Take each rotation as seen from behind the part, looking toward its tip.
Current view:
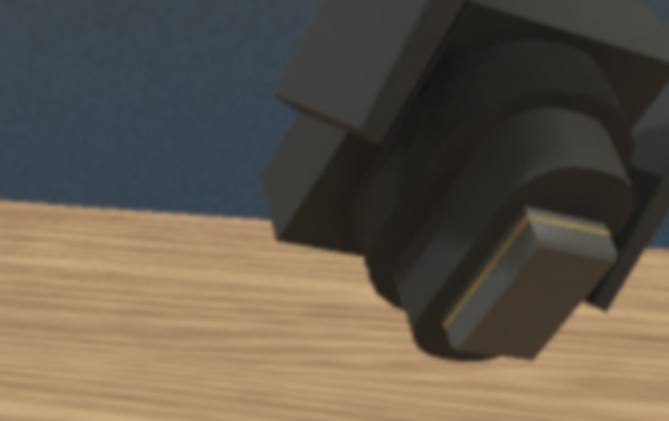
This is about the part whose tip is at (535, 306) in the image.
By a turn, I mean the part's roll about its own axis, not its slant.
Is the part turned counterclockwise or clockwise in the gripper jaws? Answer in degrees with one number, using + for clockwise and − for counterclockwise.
23
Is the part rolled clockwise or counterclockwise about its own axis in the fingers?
Clockwise
